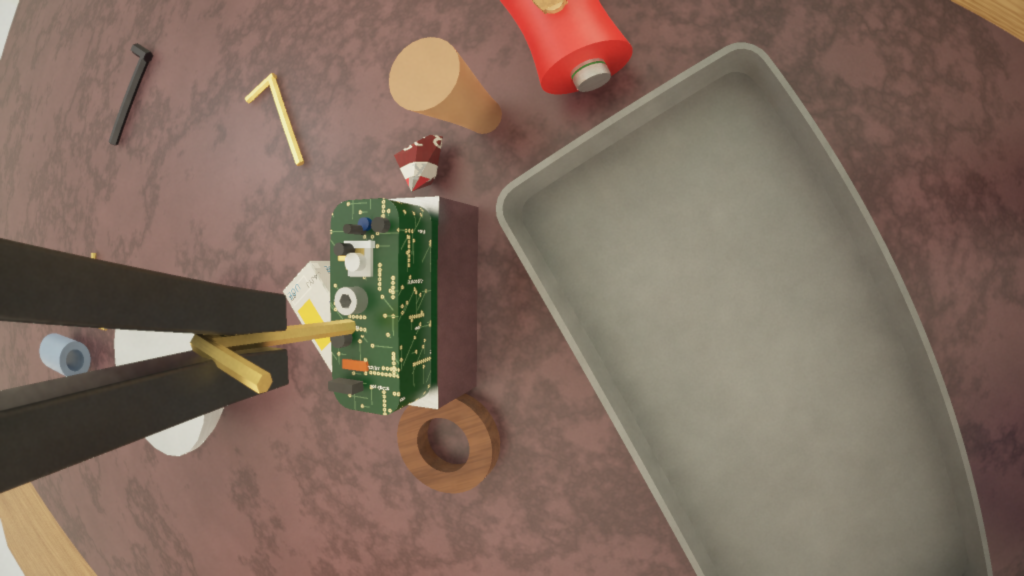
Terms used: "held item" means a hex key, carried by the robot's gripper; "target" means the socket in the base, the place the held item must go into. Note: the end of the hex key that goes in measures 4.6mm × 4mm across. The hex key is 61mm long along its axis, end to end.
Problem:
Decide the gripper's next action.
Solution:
Roll the hex key 16° counterclockwise, as seen from its rear end. Shift the hex key 8 mm toward the top of the picture and 2 mm to the far side. Then slide it straight in.
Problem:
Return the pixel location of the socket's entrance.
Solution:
(345, 301)
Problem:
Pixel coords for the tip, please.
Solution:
(351, 326)
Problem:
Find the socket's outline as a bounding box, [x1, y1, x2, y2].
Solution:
[339, 294, 351, 308]
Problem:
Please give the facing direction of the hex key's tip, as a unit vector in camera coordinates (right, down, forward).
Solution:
[0.30, -0.01, 0.95]
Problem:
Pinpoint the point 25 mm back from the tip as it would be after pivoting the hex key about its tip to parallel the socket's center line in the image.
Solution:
(298, 336)
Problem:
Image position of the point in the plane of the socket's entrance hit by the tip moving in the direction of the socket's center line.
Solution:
(354, 325)
